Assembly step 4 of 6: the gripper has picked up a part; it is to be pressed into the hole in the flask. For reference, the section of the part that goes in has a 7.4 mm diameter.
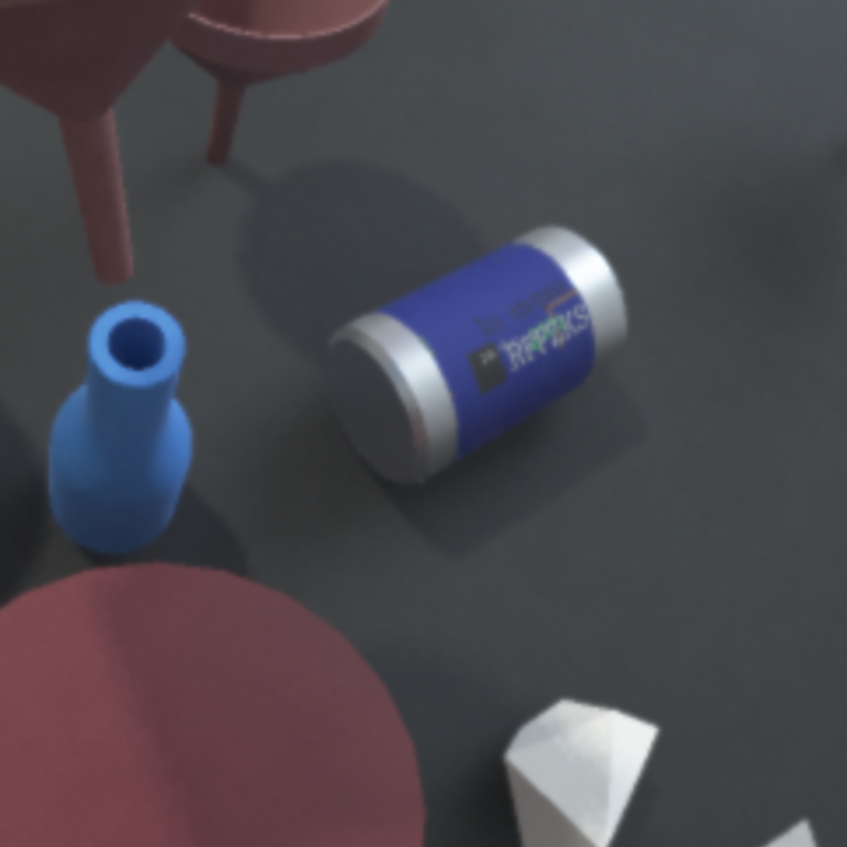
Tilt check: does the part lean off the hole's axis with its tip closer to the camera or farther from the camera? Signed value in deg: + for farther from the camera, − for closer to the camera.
-10

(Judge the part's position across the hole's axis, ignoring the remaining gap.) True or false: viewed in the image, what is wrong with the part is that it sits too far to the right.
False

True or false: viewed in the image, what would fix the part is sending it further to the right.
True

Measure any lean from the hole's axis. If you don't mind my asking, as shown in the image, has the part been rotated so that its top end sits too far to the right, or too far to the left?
Its top end sits 11° too far to the left.

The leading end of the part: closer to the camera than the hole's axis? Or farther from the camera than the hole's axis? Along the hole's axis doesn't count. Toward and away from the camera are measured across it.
Farther

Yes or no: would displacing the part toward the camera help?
Yes

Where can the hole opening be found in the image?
x=137, y=343

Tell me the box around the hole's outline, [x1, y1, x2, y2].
[107, 317, 166, 370]

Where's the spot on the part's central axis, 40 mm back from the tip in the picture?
x=74, y=58

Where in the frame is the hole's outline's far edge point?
x=140, y=317

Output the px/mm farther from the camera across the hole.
5.5

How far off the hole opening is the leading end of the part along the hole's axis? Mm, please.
16.2 mm

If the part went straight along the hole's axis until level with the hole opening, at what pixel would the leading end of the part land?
x=109, y=320
